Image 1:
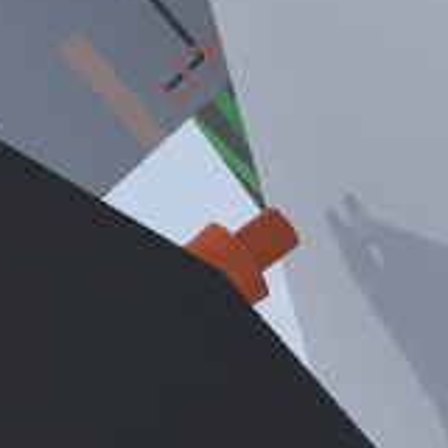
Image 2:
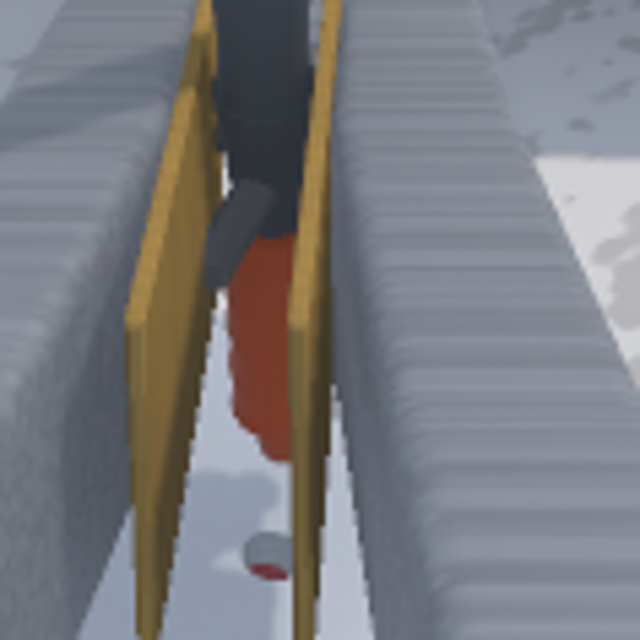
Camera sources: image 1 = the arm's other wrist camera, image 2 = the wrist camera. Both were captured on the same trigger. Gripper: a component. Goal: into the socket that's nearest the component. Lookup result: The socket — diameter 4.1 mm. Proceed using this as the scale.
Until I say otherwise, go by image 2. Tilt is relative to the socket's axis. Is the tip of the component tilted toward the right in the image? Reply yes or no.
yes

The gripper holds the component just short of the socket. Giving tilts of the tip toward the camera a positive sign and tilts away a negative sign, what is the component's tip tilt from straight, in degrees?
-5.8°

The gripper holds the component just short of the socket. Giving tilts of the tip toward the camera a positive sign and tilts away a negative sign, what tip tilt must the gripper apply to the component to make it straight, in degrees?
+5.8°

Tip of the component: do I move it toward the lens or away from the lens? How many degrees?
Toward the lens, 5.8°

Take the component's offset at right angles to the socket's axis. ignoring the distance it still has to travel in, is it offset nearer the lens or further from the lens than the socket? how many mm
further from the lens, 6.5 mm
